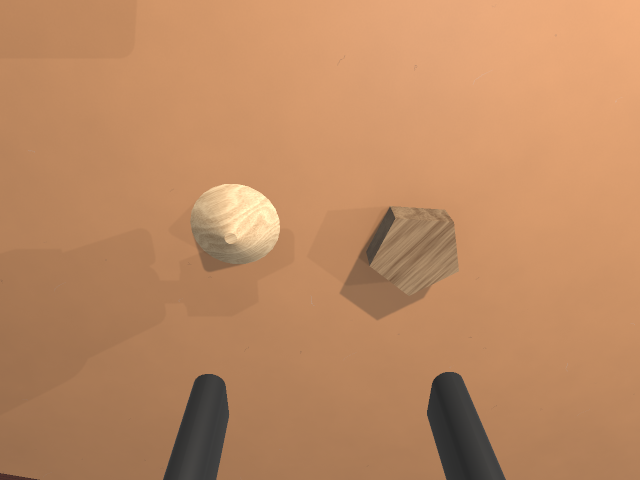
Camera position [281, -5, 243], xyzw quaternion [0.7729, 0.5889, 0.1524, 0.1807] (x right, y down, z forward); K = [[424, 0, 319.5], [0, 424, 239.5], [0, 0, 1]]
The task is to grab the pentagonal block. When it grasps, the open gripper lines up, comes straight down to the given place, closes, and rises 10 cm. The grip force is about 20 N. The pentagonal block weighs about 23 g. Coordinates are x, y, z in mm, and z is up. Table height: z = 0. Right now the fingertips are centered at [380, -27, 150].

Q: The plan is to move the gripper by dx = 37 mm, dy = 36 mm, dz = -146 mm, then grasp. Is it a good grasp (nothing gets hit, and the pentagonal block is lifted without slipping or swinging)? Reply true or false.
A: false

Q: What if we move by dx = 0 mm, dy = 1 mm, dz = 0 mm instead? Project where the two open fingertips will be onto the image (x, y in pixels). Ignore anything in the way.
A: [231, 396] and [431, 394]

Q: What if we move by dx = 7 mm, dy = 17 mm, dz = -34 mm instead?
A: [292, 329] and [453, 328]
